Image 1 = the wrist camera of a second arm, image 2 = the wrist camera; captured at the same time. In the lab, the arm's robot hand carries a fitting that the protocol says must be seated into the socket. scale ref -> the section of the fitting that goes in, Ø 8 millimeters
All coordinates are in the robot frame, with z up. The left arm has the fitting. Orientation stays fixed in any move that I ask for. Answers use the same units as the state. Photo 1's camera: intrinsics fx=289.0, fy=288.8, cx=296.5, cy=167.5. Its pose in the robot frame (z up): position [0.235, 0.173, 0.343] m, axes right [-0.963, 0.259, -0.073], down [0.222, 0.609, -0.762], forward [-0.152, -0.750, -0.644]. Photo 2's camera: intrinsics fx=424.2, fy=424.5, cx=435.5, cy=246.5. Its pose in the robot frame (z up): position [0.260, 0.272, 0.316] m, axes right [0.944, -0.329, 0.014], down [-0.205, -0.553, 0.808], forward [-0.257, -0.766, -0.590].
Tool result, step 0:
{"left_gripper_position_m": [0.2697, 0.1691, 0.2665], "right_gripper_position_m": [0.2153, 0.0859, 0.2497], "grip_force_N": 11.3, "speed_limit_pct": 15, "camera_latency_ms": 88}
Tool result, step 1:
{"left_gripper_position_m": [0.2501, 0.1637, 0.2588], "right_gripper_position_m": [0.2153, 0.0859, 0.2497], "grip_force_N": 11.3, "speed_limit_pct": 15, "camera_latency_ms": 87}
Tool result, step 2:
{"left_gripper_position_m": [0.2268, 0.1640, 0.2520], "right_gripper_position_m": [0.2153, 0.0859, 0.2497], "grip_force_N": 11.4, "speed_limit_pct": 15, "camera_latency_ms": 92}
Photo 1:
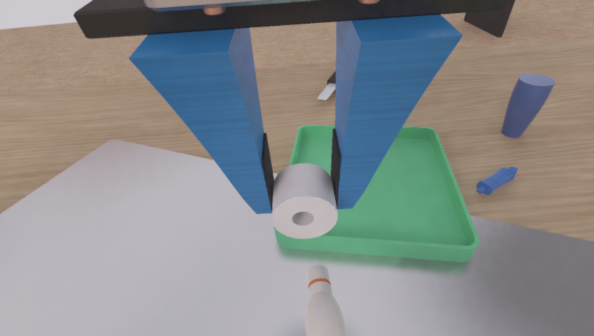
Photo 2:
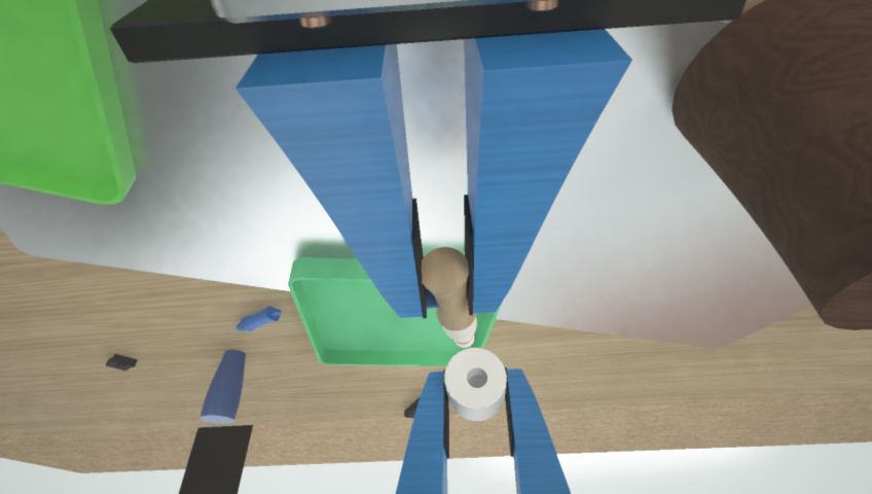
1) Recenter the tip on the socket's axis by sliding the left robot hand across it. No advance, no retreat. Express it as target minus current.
[0.0039, -0.0008, 0.0102]

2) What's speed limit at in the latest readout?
15%

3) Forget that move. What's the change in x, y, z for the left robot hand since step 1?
[-0.0233, 0.0003, -0.0068]
